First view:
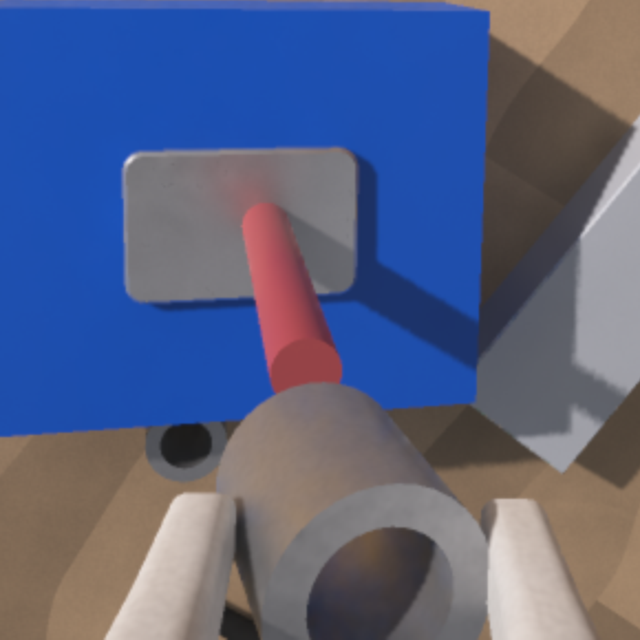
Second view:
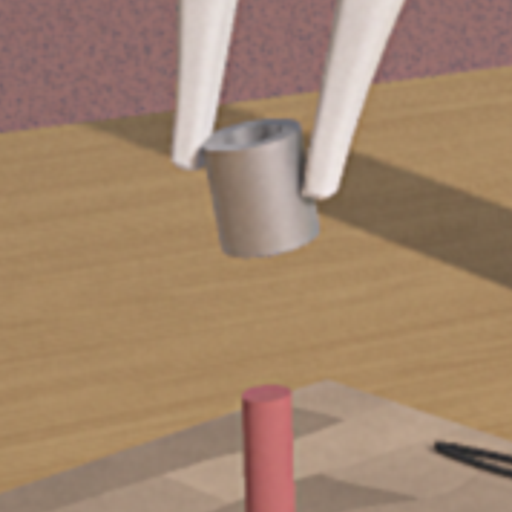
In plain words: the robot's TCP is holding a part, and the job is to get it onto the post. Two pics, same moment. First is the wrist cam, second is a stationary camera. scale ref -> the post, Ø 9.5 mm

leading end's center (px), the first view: [311, 474]
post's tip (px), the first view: [306, 373]
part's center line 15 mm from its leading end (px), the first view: [357, 557]
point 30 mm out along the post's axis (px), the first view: [341, 499]
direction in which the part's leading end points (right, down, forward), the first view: [-0.31, -0.09, 0.94]
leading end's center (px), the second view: [271, 240]
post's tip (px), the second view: [266, 393]
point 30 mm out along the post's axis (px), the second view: [261, 244]
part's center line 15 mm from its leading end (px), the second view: [257, 166]
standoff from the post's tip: 32.3 mm
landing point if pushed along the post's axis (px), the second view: [275, 402]
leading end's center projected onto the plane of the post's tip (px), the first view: [281, 343]
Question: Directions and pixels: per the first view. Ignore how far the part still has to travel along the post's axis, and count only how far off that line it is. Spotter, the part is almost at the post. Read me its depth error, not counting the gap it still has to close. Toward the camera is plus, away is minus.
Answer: +5.0 mm
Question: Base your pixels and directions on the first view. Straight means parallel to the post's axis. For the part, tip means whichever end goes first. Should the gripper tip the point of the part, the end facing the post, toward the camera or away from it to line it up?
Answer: Toward the camera
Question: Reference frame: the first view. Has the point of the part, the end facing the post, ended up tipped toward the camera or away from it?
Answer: Away from it
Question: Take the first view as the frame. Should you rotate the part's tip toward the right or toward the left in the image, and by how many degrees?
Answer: Toward the right, 8°
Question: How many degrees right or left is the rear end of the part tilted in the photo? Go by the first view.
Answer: 8° right.
